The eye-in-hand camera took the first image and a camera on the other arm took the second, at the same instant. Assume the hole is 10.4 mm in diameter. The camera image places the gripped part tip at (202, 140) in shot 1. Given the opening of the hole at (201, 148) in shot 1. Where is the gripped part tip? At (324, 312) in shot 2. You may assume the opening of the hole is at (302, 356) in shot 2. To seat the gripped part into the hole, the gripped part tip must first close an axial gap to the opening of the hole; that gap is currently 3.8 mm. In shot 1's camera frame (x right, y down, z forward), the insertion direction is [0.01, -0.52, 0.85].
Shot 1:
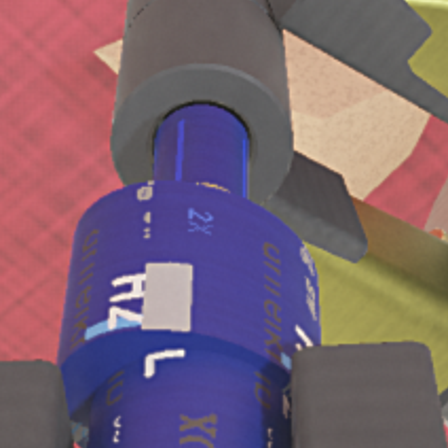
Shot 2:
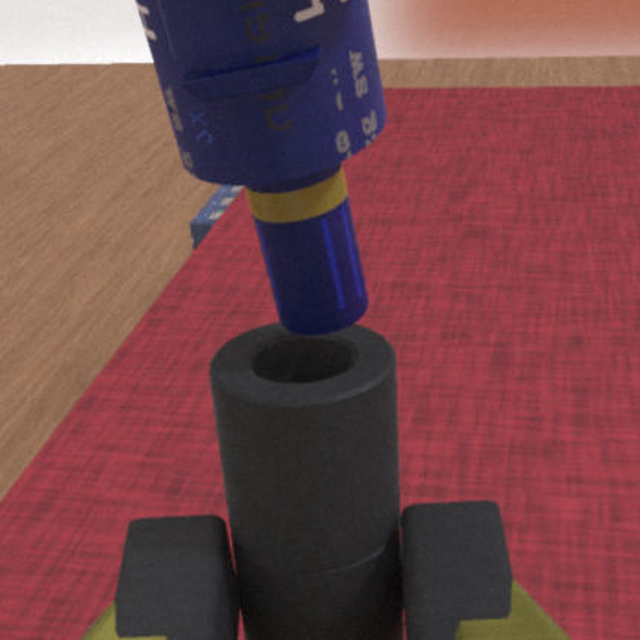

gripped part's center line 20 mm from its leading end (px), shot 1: (196, 282)
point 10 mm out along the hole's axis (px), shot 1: (201, 200)
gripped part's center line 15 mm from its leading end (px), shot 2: (292, 169)
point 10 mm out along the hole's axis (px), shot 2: (294, 262)
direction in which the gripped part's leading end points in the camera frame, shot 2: [0.18, 0.81, 0.56]
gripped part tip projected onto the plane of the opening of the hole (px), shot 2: (327, 347)
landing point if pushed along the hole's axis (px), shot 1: (202, 121)
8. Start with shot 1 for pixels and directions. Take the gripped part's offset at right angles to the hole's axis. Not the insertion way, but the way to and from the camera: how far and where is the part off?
3 mm too close to the camera
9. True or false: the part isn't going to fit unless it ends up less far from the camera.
False
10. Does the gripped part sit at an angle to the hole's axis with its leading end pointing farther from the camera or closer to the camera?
closer
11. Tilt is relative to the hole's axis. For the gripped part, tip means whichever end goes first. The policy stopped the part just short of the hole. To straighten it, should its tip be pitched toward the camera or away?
Its tip should be pitched away from the camera.
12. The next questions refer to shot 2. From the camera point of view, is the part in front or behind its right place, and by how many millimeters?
Behind, 2 mm
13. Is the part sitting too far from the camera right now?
Yes
